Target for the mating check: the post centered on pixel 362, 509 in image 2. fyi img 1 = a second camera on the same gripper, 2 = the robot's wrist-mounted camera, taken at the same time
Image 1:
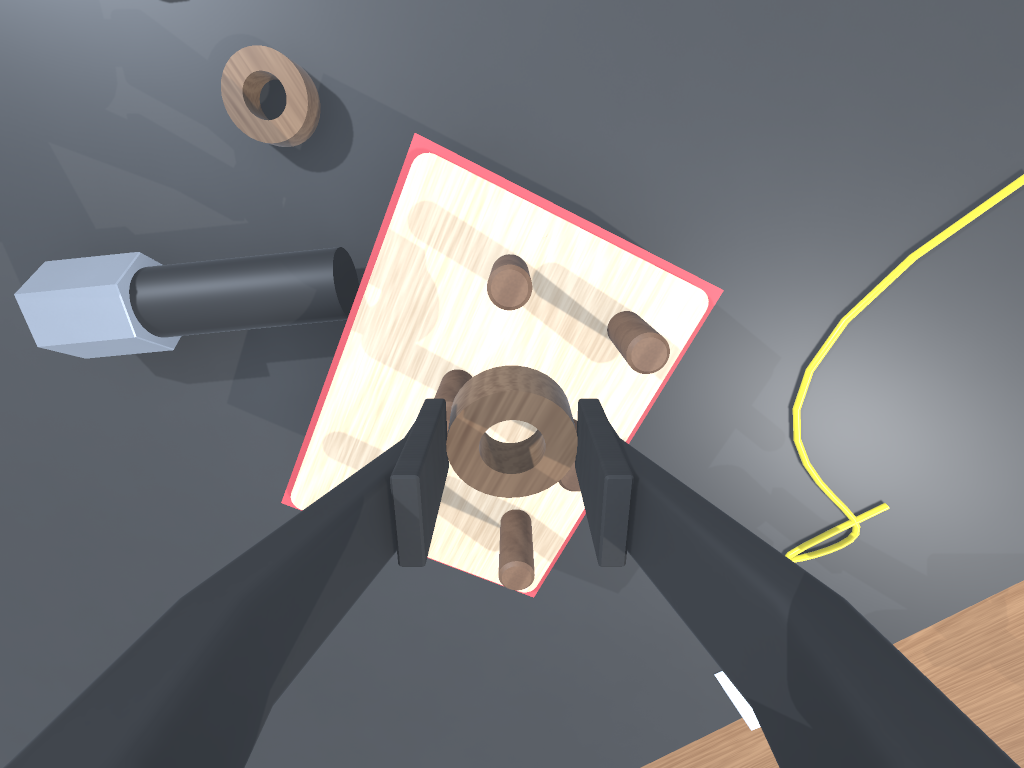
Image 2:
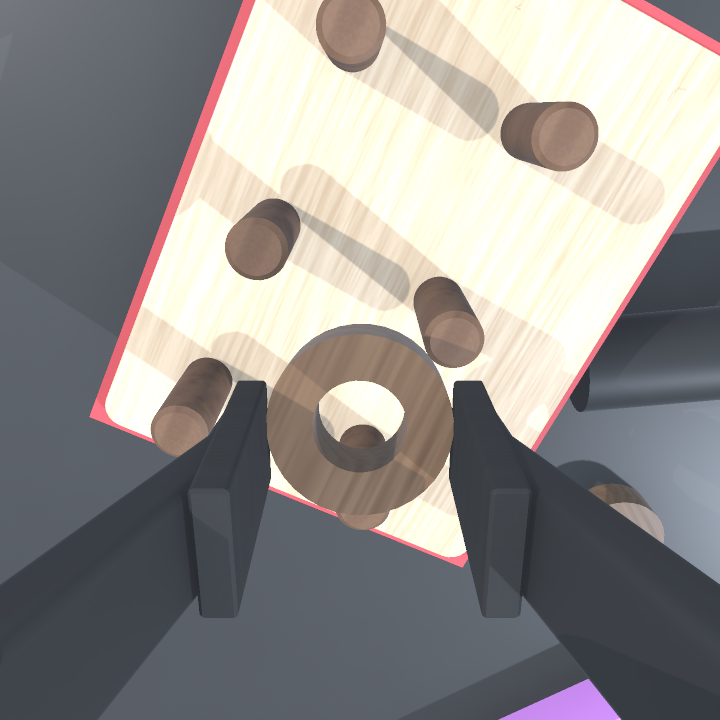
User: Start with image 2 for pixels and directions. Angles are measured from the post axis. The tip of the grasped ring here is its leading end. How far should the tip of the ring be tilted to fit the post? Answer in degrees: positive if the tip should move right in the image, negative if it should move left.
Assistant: -2°
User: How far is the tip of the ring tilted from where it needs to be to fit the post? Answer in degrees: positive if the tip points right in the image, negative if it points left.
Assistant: +2°
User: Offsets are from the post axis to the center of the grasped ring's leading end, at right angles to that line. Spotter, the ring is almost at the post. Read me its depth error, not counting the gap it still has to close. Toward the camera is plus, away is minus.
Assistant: +34.1 mm
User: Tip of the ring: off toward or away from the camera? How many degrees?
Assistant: Away, 9°
